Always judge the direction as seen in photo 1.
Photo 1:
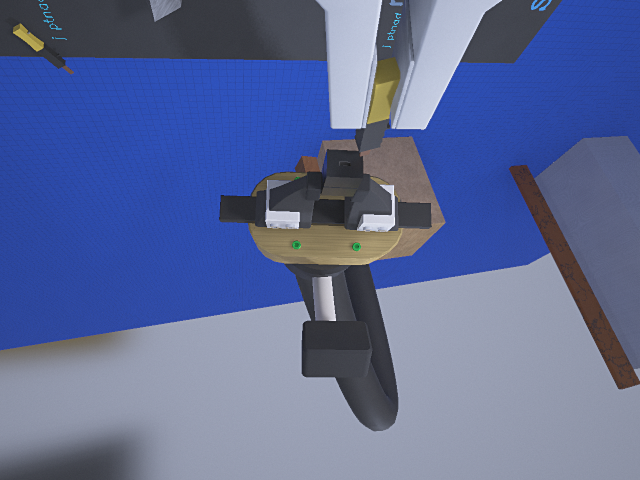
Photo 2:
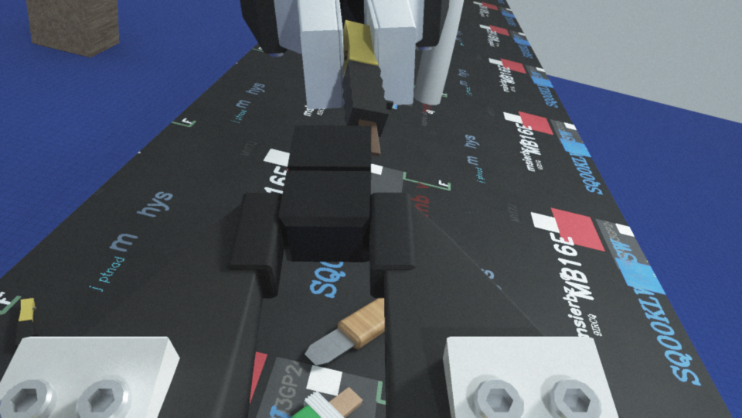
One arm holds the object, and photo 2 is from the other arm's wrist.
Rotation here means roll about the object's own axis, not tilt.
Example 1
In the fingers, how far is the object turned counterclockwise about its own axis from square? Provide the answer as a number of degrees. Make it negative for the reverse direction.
16
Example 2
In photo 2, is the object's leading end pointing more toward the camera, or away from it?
toward
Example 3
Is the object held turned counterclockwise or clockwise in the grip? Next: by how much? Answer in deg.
16° counterclockwise
